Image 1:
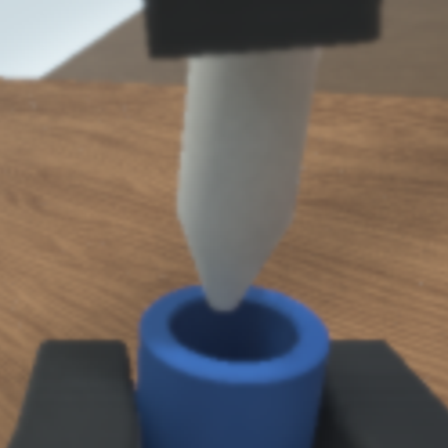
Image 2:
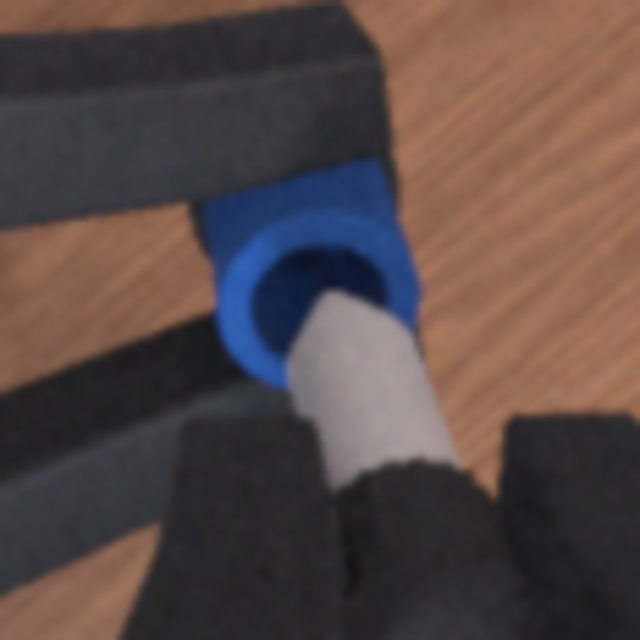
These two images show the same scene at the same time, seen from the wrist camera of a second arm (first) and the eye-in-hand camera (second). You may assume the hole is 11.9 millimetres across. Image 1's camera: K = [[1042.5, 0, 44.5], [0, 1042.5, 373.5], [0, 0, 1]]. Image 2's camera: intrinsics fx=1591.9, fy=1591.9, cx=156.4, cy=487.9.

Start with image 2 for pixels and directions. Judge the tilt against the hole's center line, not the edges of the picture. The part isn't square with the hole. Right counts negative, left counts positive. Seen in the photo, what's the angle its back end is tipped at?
-2°
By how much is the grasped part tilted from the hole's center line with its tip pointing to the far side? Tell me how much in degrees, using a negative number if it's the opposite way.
-1
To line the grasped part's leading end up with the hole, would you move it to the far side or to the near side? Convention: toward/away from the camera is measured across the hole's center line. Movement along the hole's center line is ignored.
far side
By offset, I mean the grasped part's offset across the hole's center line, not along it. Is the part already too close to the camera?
Yes
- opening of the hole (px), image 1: x=233, y=326
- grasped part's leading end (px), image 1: x=222, y=304
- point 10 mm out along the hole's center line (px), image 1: x=245, y=230
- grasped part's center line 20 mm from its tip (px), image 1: x=249, y=93
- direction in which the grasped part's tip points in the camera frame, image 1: [-0.02, 0.85, 0.53]
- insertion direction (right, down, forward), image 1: [0.00, 0.83, 0.56]
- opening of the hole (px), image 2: x=319, y=307
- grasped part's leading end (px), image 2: x=332, y=305
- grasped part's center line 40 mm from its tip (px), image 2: x=432, y=617
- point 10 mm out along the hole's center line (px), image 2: x=334, y=368
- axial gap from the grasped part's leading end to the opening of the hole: 1.9 mm
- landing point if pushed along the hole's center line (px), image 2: x=330, y=294
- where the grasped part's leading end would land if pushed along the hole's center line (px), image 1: x=221, y=320
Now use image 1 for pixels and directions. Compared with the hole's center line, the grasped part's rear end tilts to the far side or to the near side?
far side
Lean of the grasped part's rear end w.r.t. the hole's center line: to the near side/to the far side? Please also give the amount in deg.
far side, 2 degrees
